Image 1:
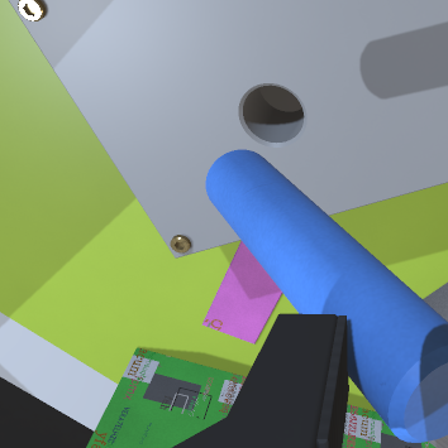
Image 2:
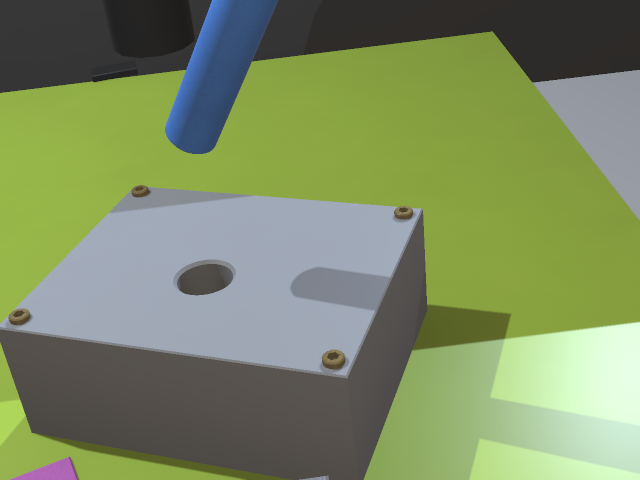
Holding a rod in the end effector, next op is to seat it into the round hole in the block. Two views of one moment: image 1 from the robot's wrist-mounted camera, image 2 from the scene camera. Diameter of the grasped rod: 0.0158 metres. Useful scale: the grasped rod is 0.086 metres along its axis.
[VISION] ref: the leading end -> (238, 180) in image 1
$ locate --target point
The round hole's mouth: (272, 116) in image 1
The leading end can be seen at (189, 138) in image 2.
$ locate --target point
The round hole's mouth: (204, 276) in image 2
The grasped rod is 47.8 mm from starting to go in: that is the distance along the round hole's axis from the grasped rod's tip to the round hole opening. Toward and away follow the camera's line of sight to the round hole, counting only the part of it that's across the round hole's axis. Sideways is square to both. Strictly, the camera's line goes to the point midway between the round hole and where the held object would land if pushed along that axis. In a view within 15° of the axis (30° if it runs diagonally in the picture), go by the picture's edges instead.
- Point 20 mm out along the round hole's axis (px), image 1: (260, 145)
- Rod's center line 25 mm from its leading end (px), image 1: (277, 221)
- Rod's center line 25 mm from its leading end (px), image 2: (214, 75)
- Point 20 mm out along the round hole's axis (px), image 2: (194, 223)
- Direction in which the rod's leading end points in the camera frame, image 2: [-0.38, 0.64, 0.67]
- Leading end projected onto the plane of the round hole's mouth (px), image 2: (214, 271)
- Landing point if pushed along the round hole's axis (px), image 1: (273, 103)

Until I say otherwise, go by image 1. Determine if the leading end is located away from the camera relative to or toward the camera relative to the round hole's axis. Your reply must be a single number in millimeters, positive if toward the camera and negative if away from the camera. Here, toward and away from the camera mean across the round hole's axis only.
3.8

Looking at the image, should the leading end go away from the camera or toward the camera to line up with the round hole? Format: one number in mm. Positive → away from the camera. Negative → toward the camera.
3.8

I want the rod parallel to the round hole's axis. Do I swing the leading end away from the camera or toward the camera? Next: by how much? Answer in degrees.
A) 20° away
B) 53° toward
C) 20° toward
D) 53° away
C

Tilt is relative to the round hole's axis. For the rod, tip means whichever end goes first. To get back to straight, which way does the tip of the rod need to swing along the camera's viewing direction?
Toward the camera

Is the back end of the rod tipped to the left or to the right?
right

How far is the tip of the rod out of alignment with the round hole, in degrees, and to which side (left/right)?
24 degrees, left

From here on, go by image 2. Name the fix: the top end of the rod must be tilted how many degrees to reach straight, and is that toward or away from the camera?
21 degrees away from the camera

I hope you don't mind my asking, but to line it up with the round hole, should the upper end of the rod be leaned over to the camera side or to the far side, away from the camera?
Far side

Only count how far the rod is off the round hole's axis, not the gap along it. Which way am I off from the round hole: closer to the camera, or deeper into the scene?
Deeper into the scene.
